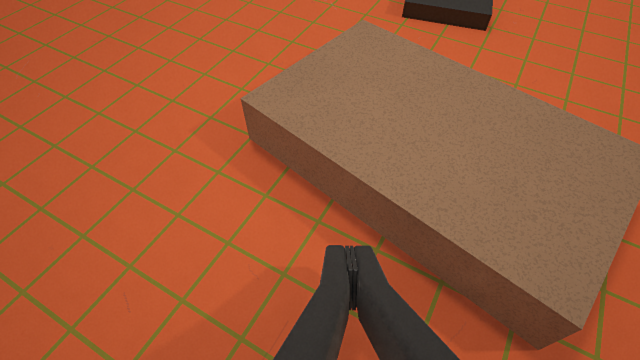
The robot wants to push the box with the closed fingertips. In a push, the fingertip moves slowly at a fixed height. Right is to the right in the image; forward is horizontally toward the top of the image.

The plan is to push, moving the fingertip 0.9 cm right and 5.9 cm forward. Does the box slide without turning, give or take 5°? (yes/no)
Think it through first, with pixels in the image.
The push goes from (348, 263) to (360, 147).
In the image, it goes mostly up.
The center of mass is at (429, 145).
The push's line passes left of the center of mass.
Pushing up, left of the center of mass, turns it clockwise.
Answer: no

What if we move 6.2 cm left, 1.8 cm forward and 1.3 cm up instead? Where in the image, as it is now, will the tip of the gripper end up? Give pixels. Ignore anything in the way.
(184, 203)

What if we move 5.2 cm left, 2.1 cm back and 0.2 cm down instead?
(200, 324)
